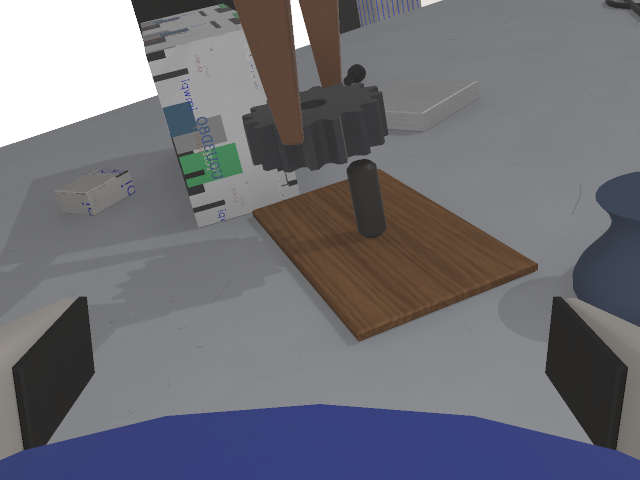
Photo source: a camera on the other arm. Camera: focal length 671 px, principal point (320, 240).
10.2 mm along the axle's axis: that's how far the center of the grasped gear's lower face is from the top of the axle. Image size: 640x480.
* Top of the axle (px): (360, 163)
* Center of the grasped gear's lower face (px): (319, 145)
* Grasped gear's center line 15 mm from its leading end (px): (312, 111)
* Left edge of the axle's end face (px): (350, 165)
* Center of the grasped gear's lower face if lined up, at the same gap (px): (356, 140)
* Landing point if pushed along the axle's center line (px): (323, 166)
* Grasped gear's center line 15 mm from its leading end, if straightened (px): (312, 112)
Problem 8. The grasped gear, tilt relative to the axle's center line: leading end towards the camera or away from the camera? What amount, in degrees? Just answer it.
Away, 0.1°
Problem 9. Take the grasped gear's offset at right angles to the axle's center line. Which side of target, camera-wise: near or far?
Far.
